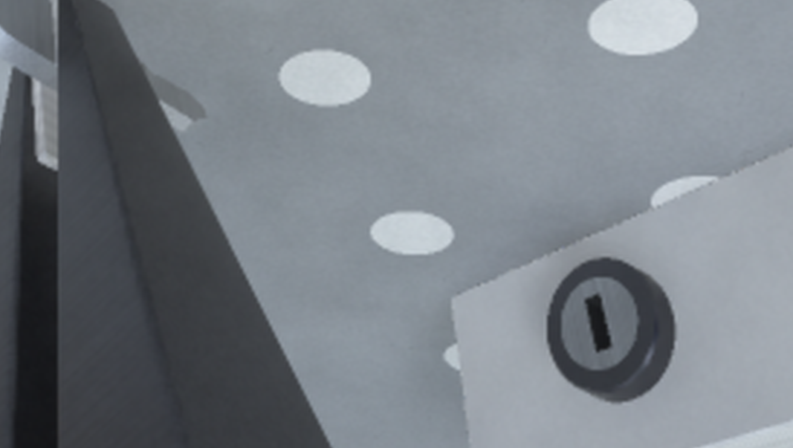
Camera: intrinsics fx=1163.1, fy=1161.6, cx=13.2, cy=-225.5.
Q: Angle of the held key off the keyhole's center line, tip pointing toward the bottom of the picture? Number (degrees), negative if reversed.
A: 3
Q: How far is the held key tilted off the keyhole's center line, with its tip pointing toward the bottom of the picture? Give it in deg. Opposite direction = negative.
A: 3
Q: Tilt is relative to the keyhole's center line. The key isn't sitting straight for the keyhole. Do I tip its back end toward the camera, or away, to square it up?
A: Away
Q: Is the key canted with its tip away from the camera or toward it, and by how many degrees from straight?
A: Tip away from the camera, 3°
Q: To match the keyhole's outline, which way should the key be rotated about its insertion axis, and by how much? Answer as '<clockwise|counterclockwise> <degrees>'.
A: clockwise 19
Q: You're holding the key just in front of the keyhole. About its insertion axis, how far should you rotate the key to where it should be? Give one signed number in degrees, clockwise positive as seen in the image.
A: +19°
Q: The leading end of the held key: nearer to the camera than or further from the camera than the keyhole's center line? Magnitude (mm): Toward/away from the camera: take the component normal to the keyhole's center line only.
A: Further, 3.8 mm
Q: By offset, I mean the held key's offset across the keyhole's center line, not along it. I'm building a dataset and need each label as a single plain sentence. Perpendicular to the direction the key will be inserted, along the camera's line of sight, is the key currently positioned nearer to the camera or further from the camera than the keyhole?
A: It is positioned further from the camera.
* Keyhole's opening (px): (598, 322)
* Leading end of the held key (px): (199, 117)
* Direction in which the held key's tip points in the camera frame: [0.80, 0.55, 0.26]
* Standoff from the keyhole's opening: 74.3 mm
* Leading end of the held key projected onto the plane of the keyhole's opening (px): (577, 319)
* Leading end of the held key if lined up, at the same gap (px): (214, 117)
